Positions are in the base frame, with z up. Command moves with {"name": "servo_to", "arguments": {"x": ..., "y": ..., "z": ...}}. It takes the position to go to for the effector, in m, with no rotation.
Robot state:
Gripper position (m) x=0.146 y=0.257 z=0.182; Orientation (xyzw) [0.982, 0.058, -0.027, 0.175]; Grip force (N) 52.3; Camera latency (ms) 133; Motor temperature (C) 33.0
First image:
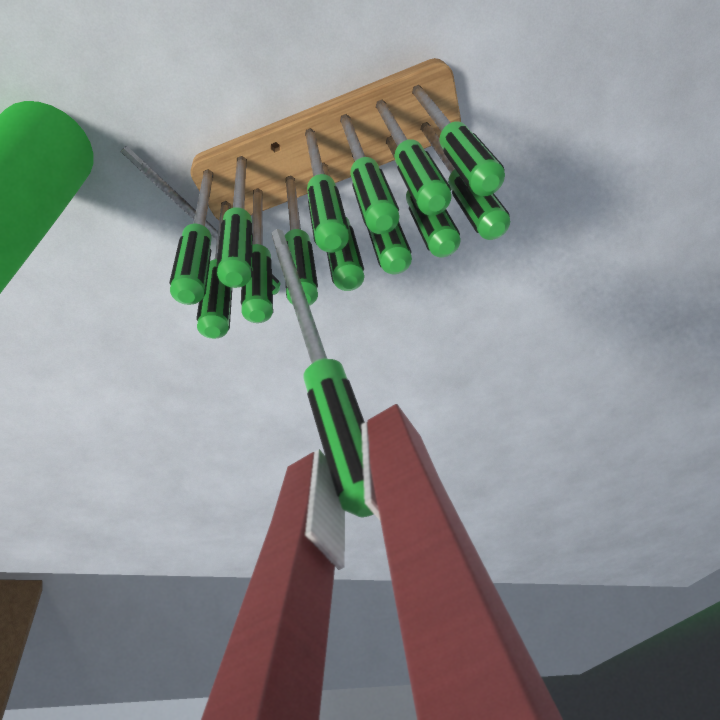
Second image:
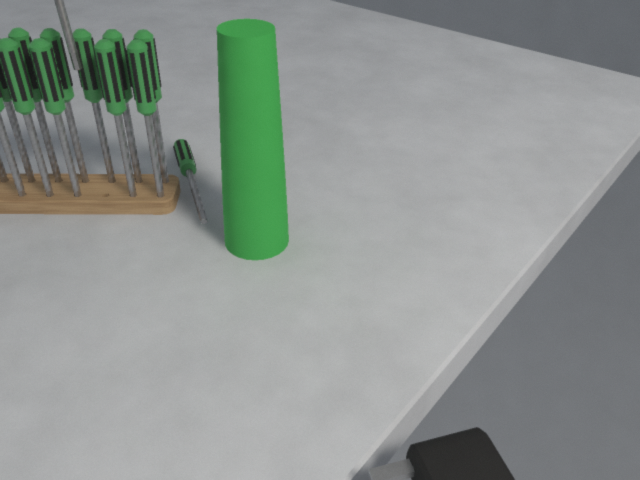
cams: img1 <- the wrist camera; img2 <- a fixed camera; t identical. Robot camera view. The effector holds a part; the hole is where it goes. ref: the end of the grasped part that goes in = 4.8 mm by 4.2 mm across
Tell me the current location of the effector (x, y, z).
x=0.146 y=0.257 z=0.182
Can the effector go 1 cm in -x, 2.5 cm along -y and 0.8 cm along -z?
{"name": "servo_to", "arguments": {"x": 0.136, "y": 0.232, "z": 0.174}}
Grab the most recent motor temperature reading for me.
33.0 C
